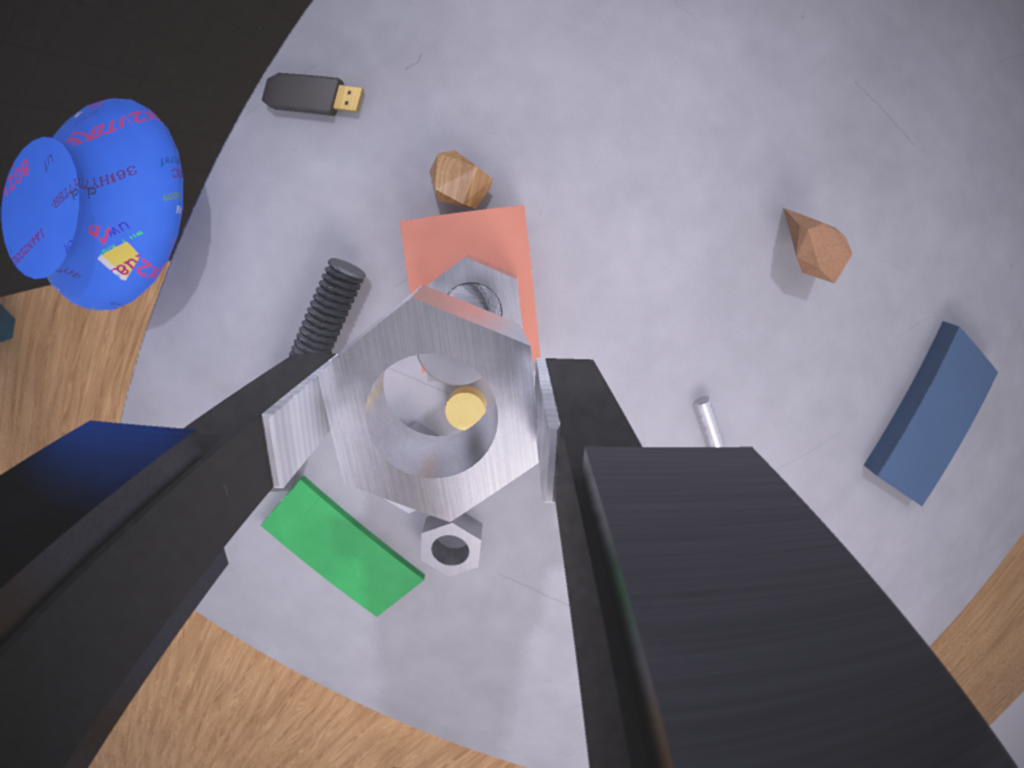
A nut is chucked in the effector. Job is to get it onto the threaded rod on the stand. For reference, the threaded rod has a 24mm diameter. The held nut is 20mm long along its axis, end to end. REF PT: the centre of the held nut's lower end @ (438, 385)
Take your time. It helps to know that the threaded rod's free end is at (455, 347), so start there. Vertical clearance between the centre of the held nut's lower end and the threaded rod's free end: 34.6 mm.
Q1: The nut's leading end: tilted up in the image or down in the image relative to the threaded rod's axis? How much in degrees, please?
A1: 0°
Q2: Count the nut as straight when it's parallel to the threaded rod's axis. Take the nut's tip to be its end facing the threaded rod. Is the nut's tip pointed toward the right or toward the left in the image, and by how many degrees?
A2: Toward the left, 4°
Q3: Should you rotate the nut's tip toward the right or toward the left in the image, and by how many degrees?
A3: Toward the right, 4°
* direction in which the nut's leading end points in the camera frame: [-0.06, -0.30, 0.95]
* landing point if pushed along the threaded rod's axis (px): (455, 348)
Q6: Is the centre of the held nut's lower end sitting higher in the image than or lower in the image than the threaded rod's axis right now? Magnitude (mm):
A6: 0.2 mm lower
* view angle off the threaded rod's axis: 15°
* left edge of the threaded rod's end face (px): (417, 347)
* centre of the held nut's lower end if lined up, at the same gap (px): (437, 384)
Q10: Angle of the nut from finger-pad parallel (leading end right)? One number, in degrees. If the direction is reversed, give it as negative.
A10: -4
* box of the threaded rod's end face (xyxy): [417, 309, 493, 384]
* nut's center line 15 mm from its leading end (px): (433, 408)
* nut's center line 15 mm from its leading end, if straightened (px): (427, 408)
